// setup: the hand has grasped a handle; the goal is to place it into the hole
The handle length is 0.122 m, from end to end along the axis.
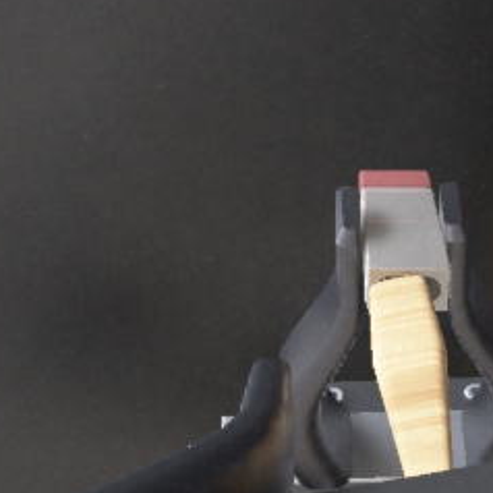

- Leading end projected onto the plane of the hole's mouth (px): (397, 283)
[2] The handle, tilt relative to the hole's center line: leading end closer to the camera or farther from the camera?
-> Farther
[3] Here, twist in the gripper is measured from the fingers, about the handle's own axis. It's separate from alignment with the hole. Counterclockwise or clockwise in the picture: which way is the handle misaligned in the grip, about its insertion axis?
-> counterclockwise
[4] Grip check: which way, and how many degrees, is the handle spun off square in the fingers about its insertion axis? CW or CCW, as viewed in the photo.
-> CCW 11°
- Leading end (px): (397, 284)
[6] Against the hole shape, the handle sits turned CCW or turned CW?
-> CCW
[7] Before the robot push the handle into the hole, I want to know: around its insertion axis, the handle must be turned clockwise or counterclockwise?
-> Clockwise
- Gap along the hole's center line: 0.4 mm
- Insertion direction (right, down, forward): [0.03, -0.35, 0.94]
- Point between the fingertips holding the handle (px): (419, 422)
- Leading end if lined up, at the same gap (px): (409, 290)
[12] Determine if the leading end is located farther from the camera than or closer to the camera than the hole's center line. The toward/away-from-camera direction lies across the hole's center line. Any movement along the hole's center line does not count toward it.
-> Closer
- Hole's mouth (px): (408, 289)
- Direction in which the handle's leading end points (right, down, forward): [0.05, -0.11, 0.99]
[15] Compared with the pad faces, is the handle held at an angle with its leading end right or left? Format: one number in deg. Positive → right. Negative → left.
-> 0
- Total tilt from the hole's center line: 14 degrees
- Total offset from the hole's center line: 2.3 mm
